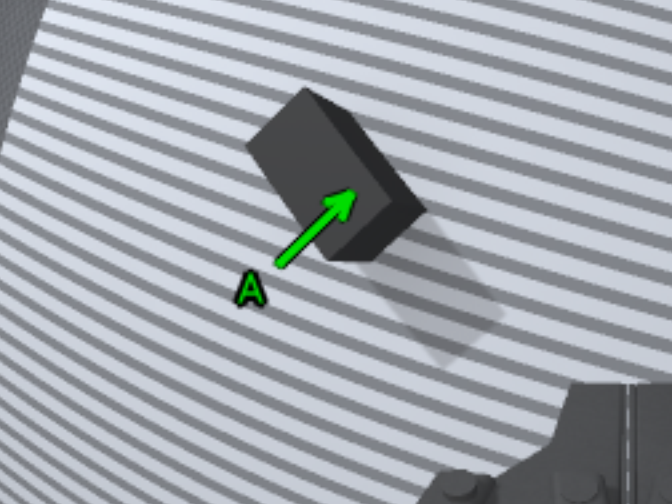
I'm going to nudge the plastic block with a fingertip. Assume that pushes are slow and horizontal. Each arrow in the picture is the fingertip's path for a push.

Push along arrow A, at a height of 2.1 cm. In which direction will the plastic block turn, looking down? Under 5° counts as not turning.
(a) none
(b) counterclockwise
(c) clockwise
b
